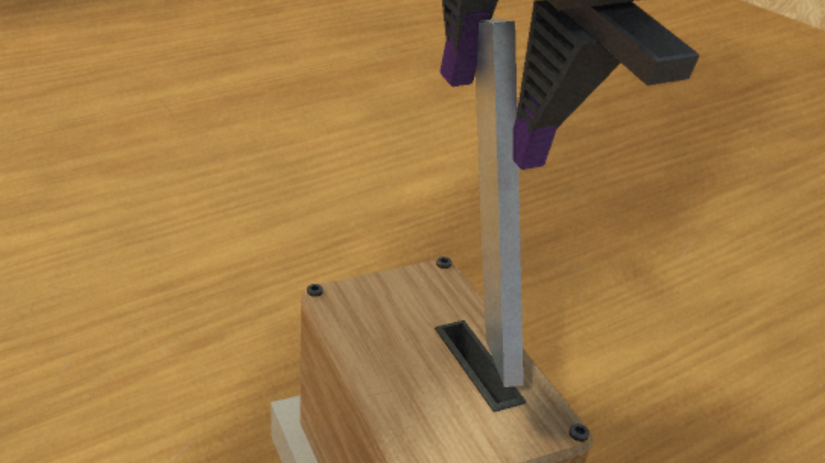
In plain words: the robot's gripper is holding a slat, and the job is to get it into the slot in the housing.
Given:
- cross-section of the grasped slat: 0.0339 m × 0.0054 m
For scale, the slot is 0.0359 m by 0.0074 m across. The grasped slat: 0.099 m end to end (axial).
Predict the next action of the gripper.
Swing the slat's top 13° right and 17° toward the camera, pivoting on its lower end. Twist it 21° counterclockwise, as seen from its top. Shift the slat 7.4 mm left and 4.2 mm away from the camera. Then guide it straight in.

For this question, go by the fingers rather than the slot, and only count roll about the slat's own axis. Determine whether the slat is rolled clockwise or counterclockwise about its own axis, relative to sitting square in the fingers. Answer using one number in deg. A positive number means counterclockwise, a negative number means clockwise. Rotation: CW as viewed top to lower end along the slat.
-21

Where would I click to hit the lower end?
x=503, y=361

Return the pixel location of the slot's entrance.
x=478, y=361

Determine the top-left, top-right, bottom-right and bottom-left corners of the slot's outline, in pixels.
x=442, y=328, x=462, y=323, x=518, y=397, x=496, y=403

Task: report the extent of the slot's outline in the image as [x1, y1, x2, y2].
[442, 323, 518, 403]

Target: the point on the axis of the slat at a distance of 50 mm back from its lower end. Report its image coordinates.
x=498, y=202

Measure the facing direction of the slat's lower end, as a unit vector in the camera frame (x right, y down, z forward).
[0.11, 0.93, 0.34]

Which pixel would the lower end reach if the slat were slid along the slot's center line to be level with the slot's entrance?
x=500, y=375
